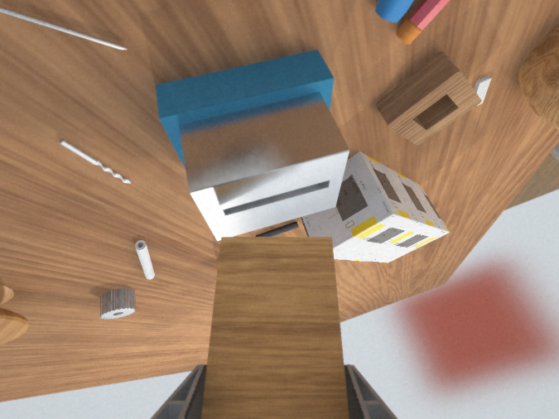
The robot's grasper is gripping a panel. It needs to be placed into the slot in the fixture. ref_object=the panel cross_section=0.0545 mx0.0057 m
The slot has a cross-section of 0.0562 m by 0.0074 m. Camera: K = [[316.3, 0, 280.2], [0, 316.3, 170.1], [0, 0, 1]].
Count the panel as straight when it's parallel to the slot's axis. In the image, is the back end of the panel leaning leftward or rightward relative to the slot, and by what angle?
Leftward, 16°
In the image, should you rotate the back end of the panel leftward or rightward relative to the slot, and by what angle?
Rightward, 16°
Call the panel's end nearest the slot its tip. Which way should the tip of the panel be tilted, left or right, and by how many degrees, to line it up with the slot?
Left, 16 degrees
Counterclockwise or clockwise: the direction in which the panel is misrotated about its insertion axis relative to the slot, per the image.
clockwise
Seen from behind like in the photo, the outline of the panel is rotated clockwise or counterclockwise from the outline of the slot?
clockwise
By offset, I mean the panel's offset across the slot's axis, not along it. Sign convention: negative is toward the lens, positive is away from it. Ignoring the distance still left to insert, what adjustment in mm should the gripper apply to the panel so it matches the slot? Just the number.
-6.9
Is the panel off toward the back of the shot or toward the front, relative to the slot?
Toward the back
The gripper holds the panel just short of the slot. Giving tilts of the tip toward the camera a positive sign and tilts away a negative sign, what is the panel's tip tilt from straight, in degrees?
-2°
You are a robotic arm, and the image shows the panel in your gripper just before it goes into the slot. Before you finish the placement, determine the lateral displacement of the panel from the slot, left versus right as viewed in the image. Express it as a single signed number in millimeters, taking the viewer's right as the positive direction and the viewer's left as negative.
-6.6 mm
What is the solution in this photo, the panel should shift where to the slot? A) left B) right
B
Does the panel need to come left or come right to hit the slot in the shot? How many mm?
Right, 6.6 mm
